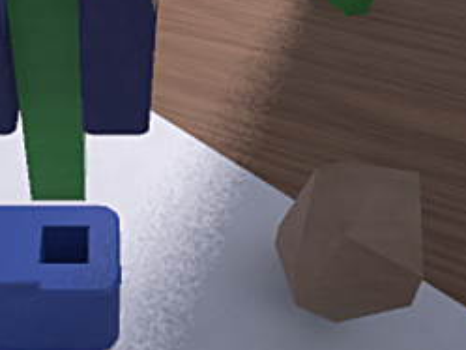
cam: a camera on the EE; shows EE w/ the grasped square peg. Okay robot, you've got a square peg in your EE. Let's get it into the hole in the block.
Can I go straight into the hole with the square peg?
Yes. It's lined up and straight, so guide it straight in.
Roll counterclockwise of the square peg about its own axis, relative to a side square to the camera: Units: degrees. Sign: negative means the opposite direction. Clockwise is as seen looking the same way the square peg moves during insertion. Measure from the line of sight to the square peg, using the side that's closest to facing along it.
-6.3
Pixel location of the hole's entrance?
(64, 244)
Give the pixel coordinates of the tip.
(60, 181)
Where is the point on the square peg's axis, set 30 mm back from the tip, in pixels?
(49, 37)
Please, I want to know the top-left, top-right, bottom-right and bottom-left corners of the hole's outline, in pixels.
(42, 225), (89, 225), (88, 264), (38, 264)
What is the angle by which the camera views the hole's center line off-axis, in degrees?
39.3°
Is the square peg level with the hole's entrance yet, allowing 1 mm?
no
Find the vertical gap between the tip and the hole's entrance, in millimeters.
17.9 mm
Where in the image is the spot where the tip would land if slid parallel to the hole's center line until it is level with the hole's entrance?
(64, 244)
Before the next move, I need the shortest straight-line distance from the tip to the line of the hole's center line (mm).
0.0 mm
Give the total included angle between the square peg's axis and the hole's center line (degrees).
0.0°
